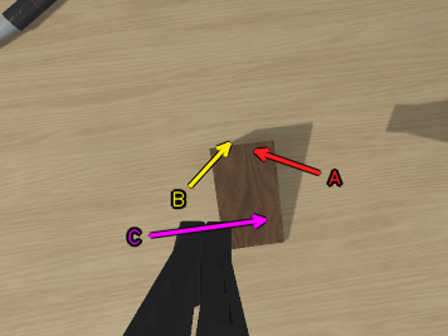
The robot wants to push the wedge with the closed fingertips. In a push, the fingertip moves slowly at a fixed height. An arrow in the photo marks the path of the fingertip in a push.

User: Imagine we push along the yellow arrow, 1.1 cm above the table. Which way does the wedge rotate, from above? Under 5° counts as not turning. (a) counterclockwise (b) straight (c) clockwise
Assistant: c
